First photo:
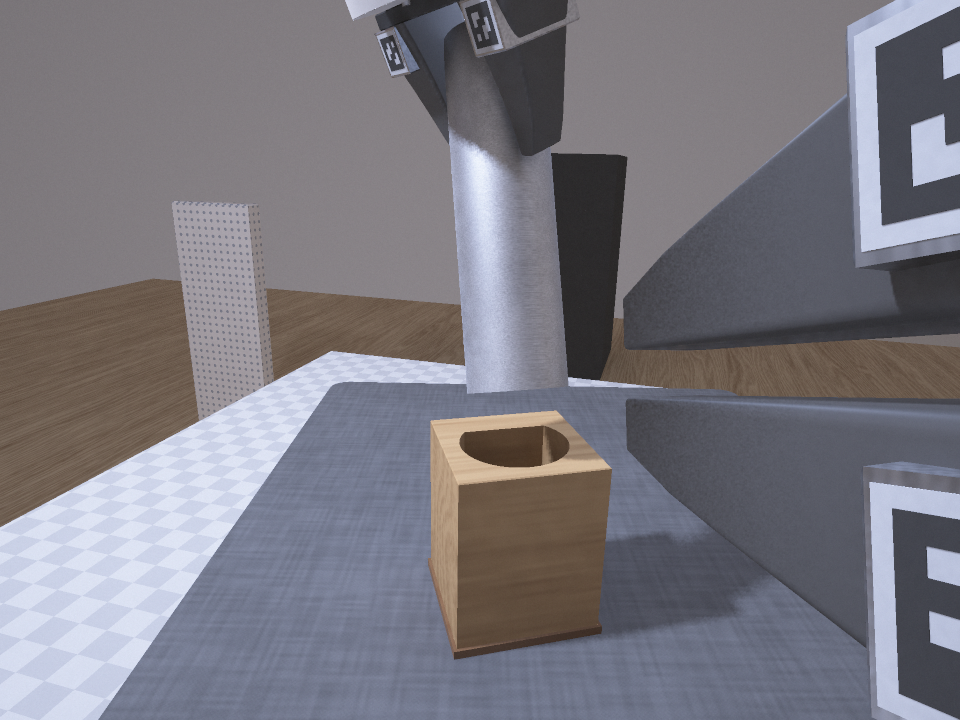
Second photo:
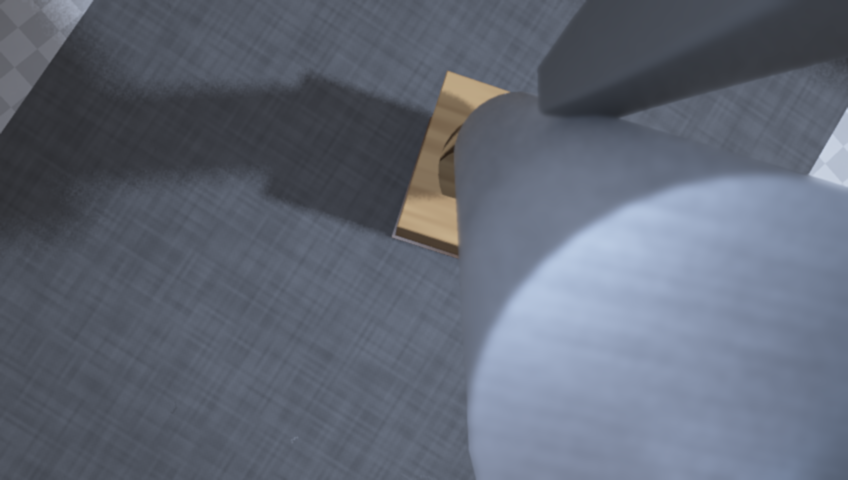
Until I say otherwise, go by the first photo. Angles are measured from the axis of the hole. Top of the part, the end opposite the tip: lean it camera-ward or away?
Camera-ward
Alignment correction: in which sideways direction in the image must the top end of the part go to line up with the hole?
Right
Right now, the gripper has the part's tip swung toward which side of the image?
Right
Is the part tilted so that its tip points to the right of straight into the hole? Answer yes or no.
yes
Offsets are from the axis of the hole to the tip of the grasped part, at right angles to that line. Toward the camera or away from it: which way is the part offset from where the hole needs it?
Toward
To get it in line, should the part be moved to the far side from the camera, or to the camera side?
To the far side from the camera, 2 mm.
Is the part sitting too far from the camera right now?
No
